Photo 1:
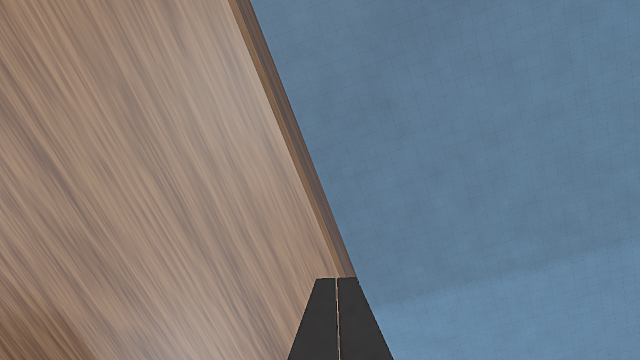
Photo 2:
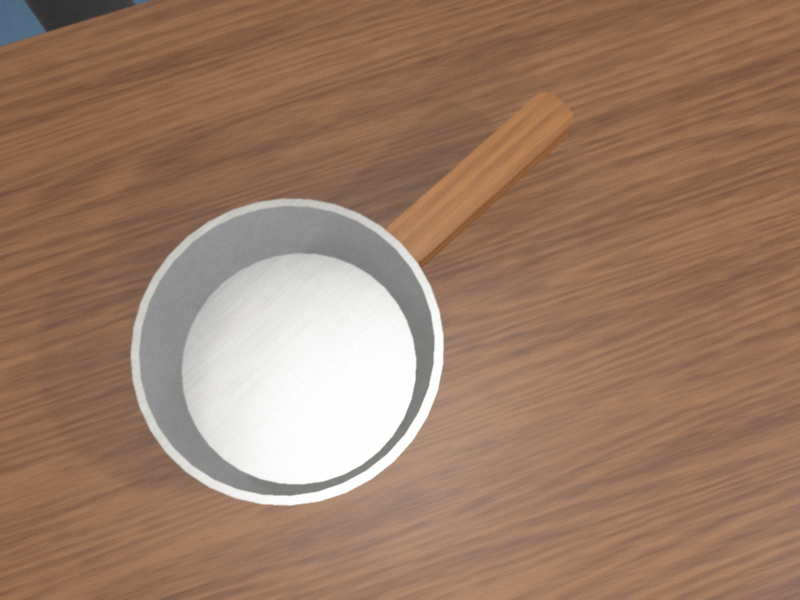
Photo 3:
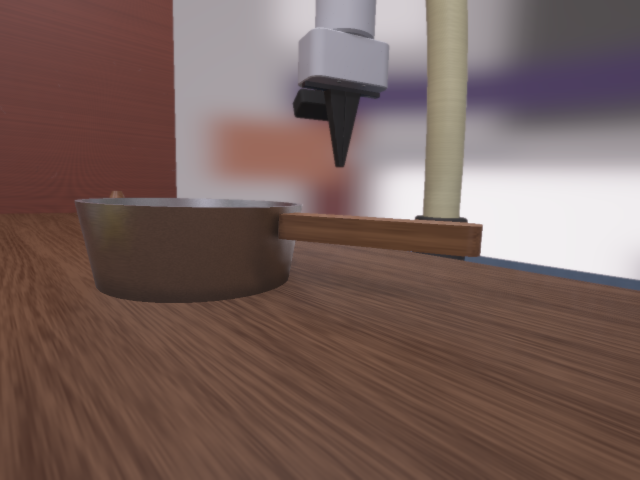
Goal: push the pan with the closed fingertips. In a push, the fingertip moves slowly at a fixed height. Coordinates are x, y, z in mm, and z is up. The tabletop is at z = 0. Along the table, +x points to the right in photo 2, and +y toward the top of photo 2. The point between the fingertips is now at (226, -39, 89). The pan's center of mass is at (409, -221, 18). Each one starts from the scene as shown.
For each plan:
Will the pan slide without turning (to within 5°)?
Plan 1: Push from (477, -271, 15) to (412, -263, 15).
No.
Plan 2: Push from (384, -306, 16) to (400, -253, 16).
Yes.
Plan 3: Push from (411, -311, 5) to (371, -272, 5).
No.
